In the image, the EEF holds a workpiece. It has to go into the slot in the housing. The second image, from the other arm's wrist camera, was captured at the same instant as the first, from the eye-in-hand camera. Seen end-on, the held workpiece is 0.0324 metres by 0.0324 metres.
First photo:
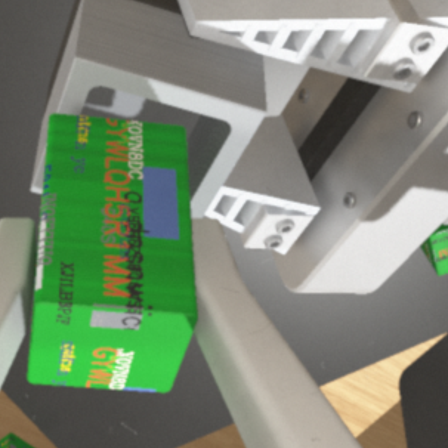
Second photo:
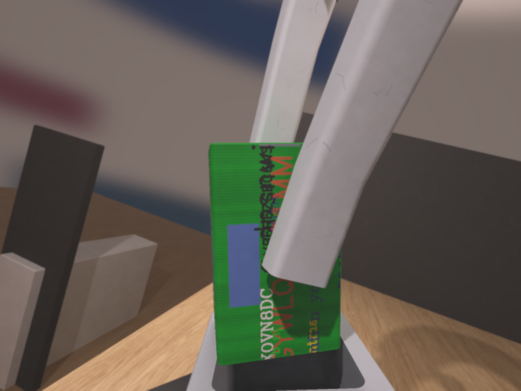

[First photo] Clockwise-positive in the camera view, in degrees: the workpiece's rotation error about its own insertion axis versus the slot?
-10°
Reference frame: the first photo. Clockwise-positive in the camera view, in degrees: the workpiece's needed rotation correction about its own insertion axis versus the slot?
10°
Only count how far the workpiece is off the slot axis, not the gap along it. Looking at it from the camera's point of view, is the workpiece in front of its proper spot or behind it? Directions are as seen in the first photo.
behind
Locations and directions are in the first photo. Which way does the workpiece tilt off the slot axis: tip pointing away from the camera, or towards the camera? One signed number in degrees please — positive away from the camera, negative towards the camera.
-1
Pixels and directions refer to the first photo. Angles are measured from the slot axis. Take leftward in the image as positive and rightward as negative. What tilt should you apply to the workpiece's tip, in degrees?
-3°
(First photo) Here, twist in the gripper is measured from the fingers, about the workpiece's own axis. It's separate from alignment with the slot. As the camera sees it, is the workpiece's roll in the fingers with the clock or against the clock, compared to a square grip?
with the clock
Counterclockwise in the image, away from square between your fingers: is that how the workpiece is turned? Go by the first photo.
No
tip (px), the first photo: [110, 166]
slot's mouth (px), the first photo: [140, 155]
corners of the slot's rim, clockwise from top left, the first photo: [91, 82], [236, 123], [182, 216], [54, 183]
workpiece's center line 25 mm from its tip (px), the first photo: [109, 245]
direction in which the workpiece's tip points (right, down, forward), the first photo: [0.01, -0.80, 0.60]
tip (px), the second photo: [268, 323]
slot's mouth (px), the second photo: [282, 345]
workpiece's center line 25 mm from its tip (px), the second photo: [267, 244]
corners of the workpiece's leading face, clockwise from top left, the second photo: [213, 304], [301, 295], [342, 349], [217, 367]
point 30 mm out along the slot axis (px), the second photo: [280, 240]
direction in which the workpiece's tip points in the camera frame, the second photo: [0.02, 0.99, 0.10]
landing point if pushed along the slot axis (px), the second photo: [268, 333]
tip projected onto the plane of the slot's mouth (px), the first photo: [110, 157]
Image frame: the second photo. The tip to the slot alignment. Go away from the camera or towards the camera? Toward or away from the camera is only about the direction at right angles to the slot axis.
towards
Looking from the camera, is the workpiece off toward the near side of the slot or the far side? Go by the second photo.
Far side
